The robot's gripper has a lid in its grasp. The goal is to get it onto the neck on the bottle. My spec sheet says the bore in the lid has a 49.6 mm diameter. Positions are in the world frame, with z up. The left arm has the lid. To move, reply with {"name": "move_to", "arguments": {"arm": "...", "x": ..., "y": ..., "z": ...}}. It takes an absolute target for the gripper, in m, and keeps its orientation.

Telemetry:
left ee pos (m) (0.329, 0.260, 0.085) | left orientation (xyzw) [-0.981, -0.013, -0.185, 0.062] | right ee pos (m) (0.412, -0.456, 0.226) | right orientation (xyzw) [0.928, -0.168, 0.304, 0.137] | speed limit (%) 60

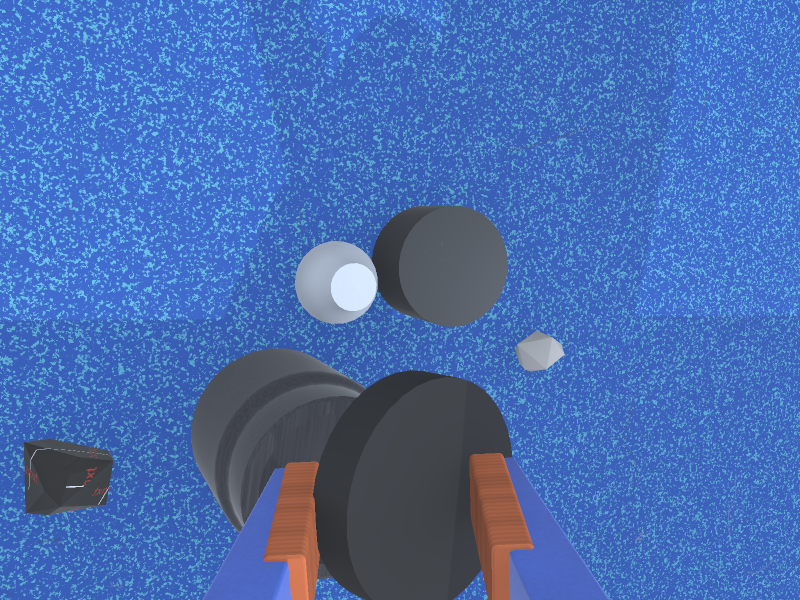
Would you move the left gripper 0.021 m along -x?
{"name": "move_to", "arguments": {"arm": "left", "x": 0.308, "y": 0.260, "z": 0.085}}
